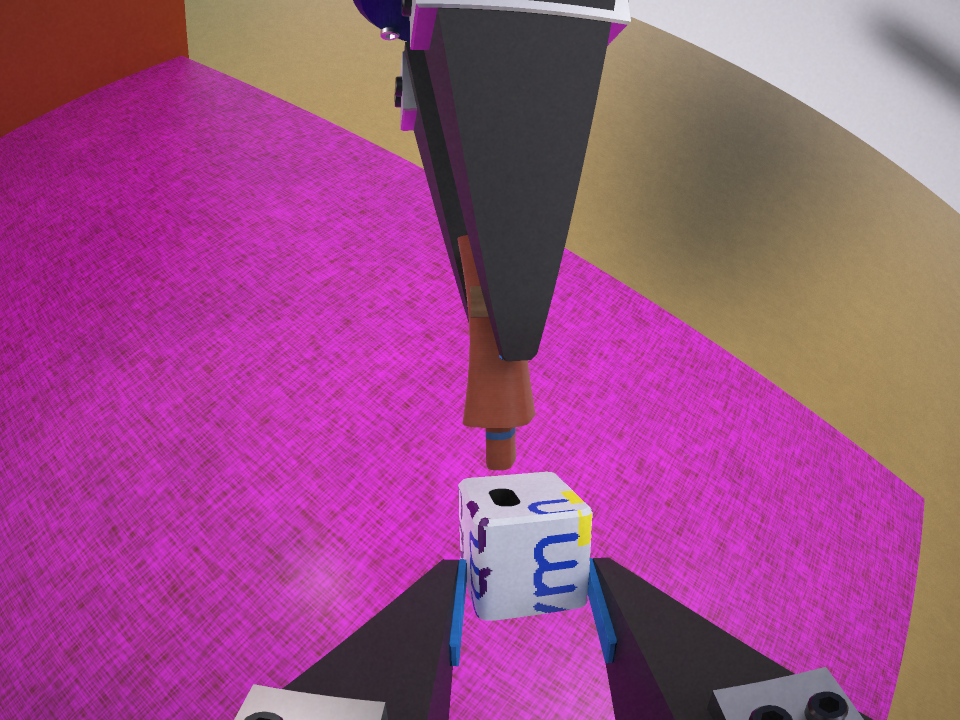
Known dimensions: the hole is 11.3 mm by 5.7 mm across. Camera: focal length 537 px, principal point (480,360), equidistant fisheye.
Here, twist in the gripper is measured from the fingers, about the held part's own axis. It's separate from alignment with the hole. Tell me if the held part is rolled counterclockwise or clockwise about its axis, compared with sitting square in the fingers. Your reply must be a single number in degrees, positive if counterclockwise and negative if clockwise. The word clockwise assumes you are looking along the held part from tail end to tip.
-23
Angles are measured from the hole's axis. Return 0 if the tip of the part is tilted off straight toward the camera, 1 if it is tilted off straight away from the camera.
0
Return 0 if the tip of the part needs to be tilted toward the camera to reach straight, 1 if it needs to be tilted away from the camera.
1
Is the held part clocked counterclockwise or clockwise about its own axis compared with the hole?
Clockwise
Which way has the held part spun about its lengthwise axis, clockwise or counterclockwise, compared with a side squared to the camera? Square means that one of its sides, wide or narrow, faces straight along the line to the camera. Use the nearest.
Clockwise
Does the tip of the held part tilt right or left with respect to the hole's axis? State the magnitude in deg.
0°
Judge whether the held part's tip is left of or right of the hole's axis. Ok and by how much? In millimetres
Left, 1 mm
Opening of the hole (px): (504,497)
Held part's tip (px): (501,464)
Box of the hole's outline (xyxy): [488, 488, 520, 506]
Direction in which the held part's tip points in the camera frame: [0.03, 1.00, 0.07]
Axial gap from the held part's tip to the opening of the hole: 7 mm
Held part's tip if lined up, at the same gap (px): (503,467)
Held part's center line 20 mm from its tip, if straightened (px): (500,372)
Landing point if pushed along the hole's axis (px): (501,493)
